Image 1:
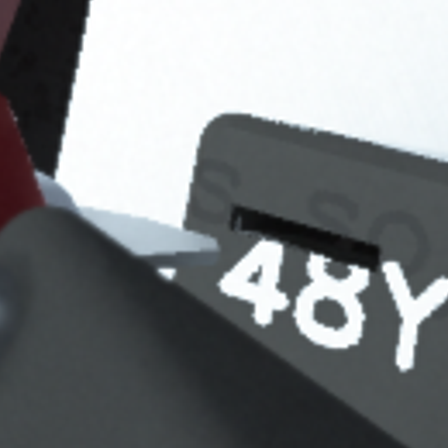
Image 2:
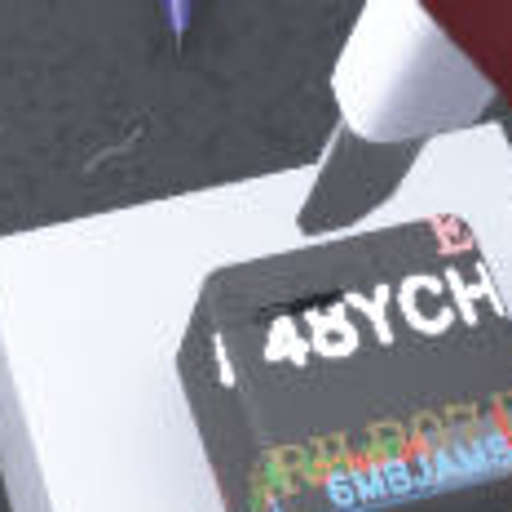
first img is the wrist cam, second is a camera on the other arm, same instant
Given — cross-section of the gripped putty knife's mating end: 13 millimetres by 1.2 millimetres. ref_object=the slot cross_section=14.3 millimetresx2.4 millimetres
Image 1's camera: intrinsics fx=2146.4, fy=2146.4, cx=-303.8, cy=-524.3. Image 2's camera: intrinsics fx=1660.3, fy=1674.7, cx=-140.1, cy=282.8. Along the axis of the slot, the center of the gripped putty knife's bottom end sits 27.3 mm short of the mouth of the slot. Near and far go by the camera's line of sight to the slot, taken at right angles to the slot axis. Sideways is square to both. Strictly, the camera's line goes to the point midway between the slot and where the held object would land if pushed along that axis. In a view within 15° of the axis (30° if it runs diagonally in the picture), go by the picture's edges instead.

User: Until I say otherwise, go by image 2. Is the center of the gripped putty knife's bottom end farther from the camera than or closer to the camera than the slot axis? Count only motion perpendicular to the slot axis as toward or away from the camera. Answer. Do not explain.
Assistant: Closer
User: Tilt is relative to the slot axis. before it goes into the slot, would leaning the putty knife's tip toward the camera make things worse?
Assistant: no
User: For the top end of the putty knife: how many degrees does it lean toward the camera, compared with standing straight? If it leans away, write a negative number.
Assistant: +2°
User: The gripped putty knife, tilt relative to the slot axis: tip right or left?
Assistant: Left
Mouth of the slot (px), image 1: (303, 237)
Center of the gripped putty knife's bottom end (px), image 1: (178, 231)
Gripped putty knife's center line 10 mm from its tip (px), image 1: (132, 233)
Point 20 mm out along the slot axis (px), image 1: (231, 232)
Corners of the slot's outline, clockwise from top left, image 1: (233, 203), (381, 246), (376, 273), (228, 229)
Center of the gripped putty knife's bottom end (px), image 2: (327, 230)
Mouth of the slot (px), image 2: (297, 307)
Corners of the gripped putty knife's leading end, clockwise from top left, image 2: (303, 234), (349, 223), (350, 227), (305, 238)
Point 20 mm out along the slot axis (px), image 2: (327, 247)
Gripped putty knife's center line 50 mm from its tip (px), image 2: (439, 35)
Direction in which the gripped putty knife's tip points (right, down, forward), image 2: [0.03, 0.37, 0.93]
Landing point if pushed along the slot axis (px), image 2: (286, 314)
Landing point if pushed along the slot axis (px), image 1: (282, 239)
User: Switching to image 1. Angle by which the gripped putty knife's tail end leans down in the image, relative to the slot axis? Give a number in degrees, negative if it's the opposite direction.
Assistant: 3
